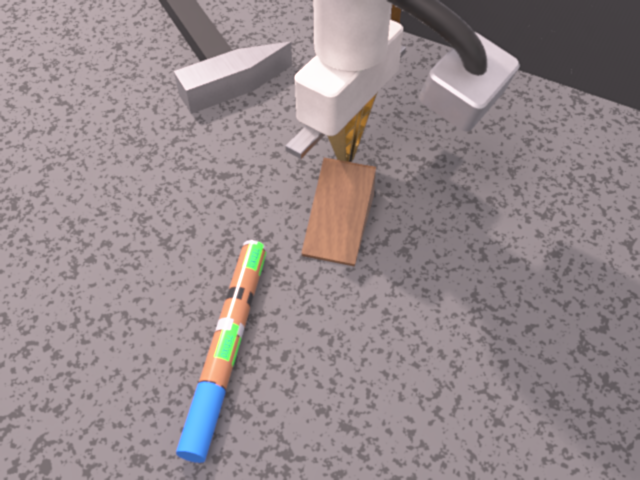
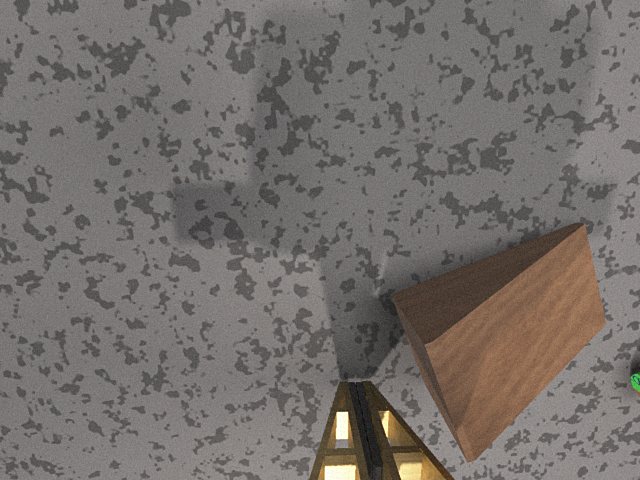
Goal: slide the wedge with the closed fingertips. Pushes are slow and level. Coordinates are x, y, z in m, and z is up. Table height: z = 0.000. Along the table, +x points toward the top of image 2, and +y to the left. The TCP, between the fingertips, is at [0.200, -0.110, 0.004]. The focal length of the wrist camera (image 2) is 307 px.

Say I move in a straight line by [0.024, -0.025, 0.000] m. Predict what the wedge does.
It slides, and turns clockwise by about 15° (seen from above).
